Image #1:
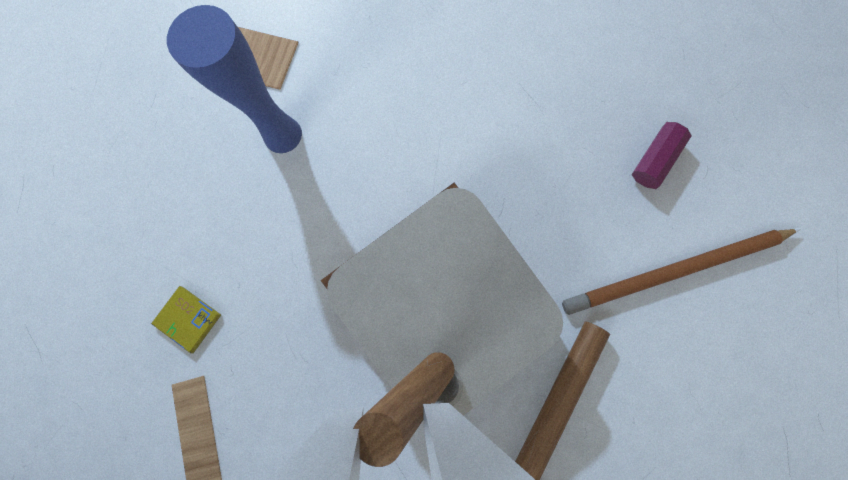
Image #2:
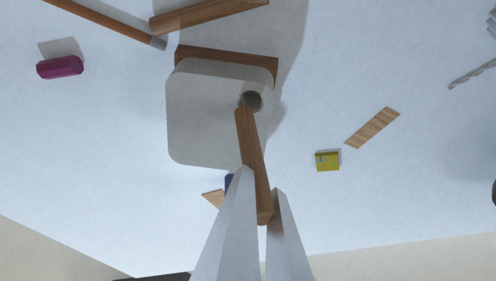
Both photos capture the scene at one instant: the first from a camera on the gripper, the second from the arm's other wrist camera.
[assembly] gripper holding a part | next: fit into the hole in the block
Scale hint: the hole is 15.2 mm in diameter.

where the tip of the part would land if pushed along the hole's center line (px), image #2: (243, 110)
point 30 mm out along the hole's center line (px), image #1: (449, 409)
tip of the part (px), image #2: (243, 112)
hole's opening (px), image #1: (440, 387)
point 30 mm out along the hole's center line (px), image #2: (247, 124)
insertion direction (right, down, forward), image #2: [0.05, -0.56, 0.83]
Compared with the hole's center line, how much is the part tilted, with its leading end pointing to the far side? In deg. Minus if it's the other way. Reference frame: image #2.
-10
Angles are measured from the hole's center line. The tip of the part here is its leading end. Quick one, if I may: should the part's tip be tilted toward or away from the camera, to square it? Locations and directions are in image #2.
Away
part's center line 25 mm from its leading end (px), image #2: (248, 138)
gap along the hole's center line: 3.3 mm
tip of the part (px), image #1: (438, 368)
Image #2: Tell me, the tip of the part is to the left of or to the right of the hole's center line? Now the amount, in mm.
left, 3.8 mm
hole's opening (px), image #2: (250, 101)
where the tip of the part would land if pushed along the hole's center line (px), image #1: (437, 366)
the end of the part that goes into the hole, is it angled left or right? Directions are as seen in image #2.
left
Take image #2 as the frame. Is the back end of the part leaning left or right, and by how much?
Right, 13°
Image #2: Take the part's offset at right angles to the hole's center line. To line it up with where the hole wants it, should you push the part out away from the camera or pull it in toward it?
Pull in
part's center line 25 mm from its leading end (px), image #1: (425, 383)
